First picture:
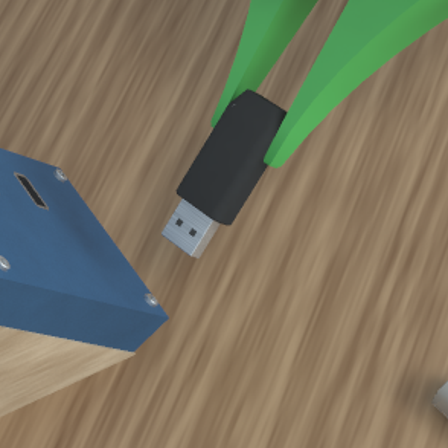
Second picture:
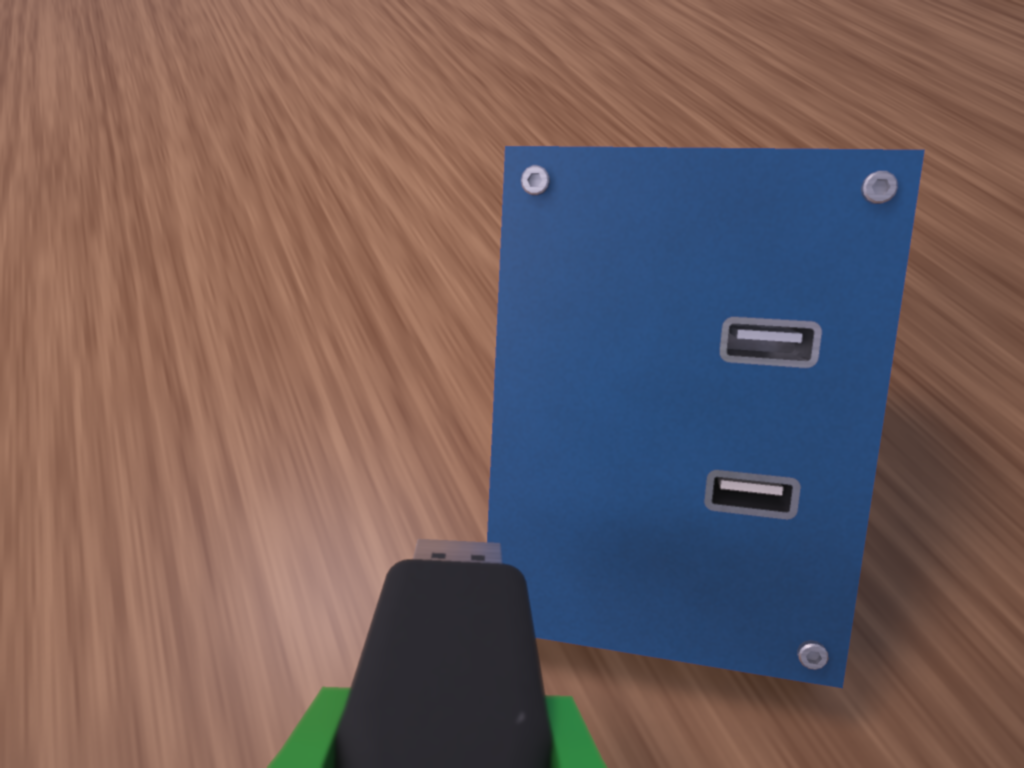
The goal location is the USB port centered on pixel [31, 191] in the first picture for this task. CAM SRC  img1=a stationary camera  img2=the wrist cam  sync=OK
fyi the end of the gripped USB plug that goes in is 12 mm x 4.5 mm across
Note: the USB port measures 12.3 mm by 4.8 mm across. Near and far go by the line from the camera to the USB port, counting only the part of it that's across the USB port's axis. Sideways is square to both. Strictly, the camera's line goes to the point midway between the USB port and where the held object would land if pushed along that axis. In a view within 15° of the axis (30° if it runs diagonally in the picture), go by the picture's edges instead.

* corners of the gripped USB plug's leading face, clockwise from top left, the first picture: (160, 233), (168, 236), (199, 259), (190, 256)
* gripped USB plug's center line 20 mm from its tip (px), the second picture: (453, 629)
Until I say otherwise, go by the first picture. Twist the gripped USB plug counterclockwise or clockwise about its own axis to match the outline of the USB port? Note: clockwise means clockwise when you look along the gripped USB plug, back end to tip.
counterclockwise
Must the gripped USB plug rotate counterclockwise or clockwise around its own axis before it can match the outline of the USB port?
counterclockwise
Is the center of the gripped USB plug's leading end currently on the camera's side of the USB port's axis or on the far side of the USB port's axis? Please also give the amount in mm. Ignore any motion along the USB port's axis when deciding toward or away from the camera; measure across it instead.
15 mm to the camera's side
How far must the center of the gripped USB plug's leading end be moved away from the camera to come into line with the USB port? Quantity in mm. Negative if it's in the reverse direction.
+15
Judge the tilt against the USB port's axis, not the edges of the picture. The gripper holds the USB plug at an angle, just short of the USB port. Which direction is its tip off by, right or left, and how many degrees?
Right, 13.7 degrees
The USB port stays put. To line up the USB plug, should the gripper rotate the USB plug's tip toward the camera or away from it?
Rotate the tip 6.5° away from the camera.
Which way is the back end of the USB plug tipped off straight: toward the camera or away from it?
The back end is tipped away from the camera.
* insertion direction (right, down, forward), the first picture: [-0.63, 0.68, 0.39]
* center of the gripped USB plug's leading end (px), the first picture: (179, 246)
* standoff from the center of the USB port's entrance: 24 mm
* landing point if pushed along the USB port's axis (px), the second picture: (496, 500)
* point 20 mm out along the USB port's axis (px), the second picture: (774, 542)
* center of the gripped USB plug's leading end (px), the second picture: (458, 555)
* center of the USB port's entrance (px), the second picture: (751, 494)
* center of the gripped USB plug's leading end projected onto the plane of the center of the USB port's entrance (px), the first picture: (121, 303)
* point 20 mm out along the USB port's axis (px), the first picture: (77, 142)
